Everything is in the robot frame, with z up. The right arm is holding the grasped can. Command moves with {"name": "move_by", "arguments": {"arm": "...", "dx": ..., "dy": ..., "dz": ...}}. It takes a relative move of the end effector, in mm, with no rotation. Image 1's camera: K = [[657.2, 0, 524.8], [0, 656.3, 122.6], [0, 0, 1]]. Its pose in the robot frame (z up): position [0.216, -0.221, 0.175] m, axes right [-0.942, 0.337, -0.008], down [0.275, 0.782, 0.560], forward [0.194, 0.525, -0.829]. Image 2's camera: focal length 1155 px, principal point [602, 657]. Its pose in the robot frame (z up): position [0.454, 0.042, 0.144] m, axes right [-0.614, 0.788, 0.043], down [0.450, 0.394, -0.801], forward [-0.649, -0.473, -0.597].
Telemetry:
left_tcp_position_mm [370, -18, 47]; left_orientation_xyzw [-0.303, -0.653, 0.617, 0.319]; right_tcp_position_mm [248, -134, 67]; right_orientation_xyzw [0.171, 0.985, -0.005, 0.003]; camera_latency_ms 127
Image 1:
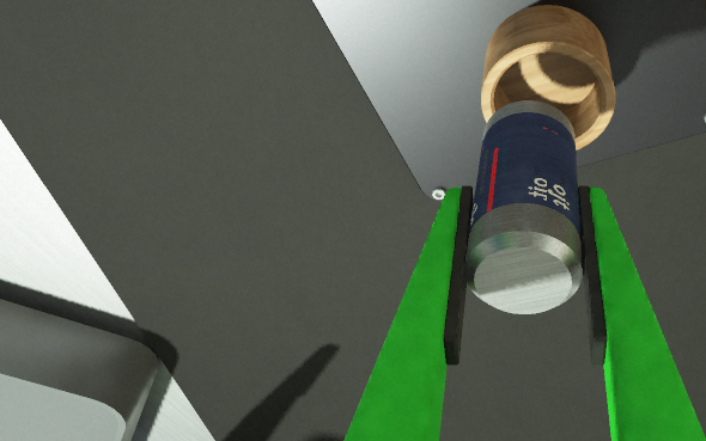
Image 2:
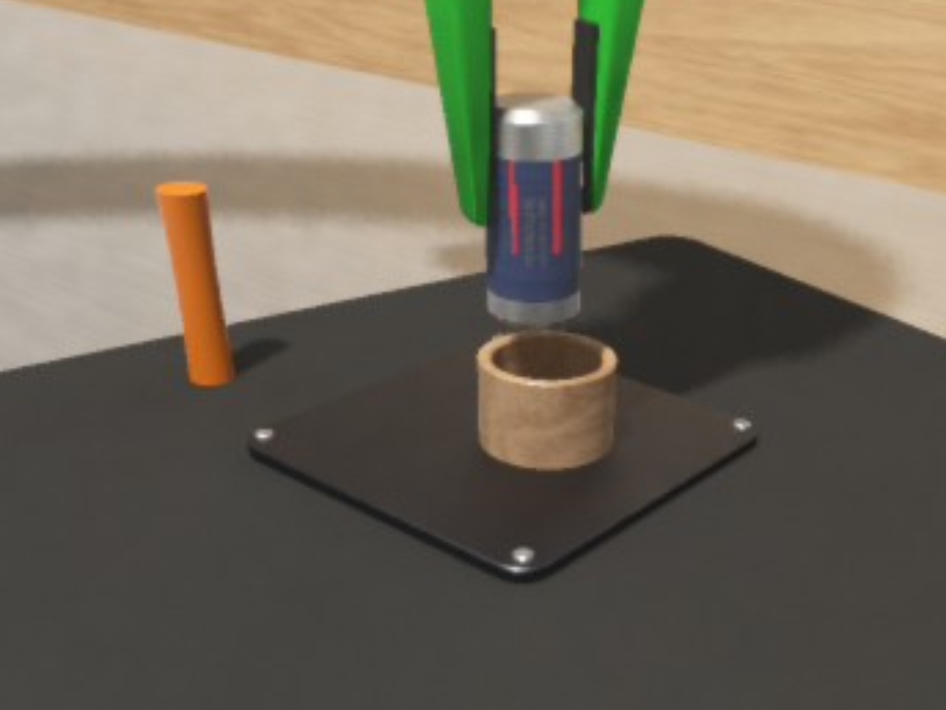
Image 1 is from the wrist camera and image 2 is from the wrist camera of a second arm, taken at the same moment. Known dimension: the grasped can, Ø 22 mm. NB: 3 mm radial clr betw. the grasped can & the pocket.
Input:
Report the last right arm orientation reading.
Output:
[0.171, 0.985, -0.005, 0.003]
